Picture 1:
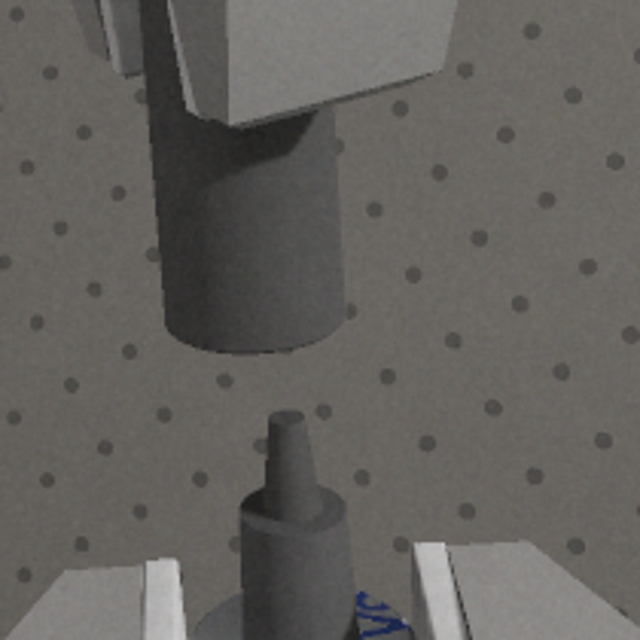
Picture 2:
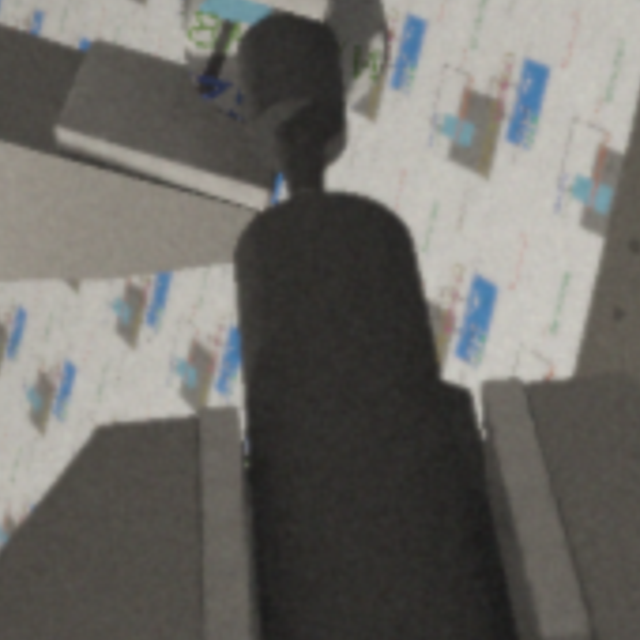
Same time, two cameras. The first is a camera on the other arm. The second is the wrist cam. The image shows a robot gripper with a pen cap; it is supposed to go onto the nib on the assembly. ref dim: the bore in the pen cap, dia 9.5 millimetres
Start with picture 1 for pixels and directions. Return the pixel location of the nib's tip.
[286, 417]
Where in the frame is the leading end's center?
[255, 321]
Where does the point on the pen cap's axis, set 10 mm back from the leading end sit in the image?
[244, 174]
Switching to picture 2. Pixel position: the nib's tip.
[307, 201]
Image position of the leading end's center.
[324, 255]
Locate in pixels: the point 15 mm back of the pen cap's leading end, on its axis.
[350, 445]
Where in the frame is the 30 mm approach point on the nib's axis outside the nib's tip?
[359, 591]
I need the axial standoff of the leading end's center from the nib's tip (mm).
6.9
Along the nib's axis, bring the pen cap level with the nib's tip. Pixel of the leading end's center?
[313, 183]
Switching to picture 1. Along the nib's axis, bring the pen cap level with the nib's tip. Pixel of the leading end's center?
[261, 418]
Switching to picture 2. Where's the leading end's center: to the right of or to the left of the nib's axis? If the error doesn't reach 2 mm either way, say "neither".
neither
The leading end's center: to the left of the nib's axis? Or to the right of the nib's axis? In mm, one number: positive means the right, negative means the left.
0.6
